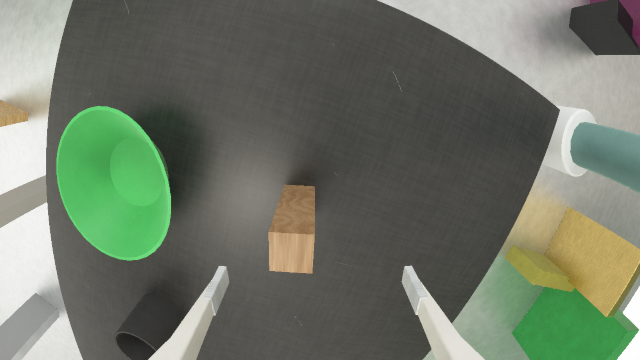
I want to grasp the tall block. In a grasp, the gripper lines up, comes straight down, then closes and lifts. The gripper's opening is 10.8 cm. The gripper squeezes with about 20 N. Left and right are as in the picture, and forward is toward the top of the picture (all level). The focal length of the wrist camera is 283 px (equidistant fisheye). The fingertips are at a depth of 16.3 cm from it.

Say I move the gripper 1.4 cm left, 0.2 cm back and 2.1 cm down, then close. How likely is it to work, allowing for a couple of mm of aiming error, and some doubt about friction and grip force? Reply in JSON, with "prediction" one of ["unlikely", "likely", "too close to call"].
{"prediction": "unlikely"}
